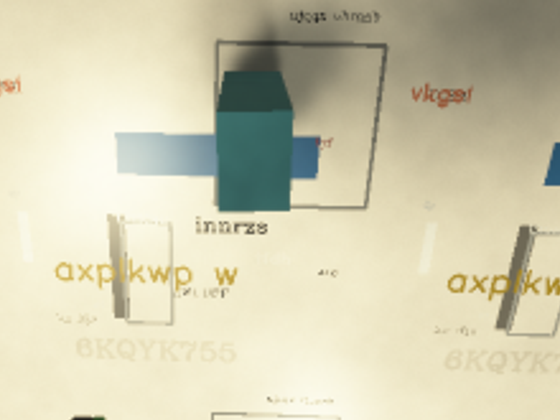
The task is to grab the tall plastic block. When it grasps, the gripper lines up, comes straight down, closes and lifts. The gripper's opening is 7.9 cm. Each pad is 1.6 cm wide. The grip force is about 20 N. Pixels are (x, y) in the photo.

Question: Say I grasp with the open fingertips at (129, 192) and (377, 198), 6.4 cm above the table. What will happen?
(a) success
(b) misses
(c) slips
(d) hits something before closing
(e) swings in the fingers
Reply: a
